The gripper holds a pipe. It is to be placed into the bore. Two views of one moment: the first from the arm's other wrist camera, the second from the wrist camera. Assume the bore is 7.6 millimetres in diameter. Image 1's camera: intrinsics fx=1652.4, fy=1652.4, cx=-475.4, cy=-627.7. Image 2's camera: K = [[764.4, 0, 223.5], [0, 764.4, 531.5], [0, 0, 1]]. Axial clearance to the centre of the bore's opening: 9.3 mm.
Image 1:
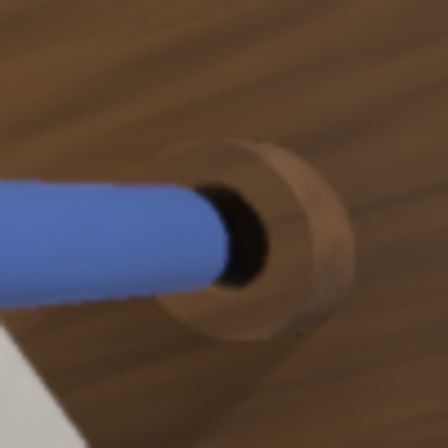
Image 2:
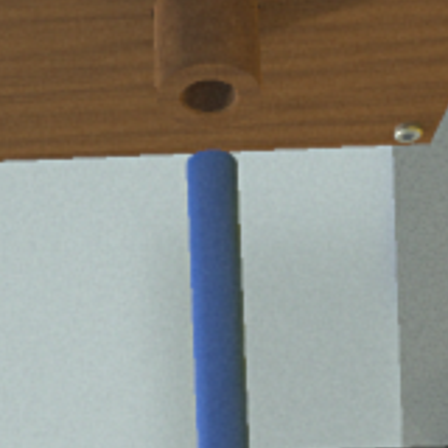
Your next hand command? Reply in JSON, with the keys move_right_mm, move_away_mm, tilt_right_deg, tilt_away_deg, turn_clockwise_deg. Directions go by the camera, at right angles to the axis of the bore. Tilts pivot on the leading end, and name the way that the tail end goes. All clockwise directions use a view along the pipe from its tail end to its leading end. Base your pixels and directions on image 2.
{"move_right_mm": 0.0, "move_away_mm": 0.0, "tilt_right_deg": 0, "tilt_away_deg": 0, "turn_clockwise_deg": 0}
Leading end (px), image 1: [179, 237]
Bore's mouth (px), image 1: [218, 236]
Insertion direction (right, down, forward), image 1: [0.62, 0.36, 0.70]
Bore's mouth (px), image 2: [209, 98]
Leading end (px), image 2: [211, 163]
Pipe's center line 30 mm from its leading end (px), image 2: [220, 376]
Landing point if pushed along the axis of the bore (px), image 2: [209, 98]
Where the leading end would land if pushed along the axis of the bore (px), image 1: [218, 236]
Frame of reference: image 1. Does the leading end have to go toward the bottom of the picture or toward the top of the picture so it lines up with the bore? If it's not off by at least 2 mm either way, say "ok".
ok
